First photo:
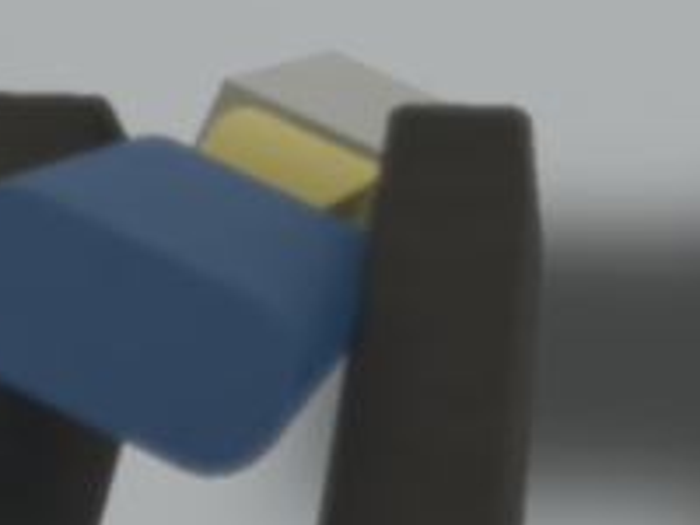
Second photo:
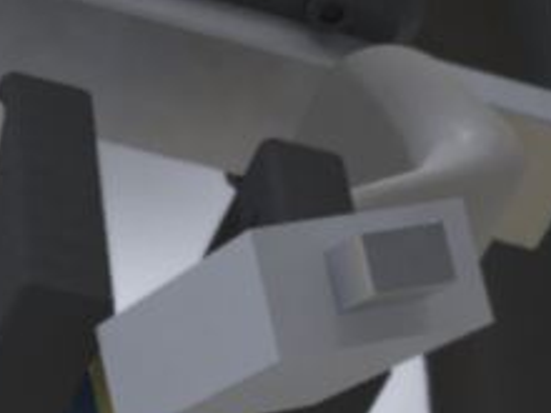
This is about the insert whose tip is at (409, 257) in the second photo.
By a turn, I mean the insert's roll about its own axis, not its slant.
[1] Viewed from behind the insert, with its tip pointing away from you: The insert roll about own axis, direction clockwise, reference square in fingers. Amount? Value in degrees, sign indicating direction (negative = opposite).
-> 21

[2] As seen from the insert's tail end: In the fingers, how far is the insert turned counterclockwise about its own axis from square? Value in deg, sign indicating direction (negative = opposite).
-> -21

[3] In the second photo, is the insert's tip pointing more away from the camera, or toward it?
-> toward
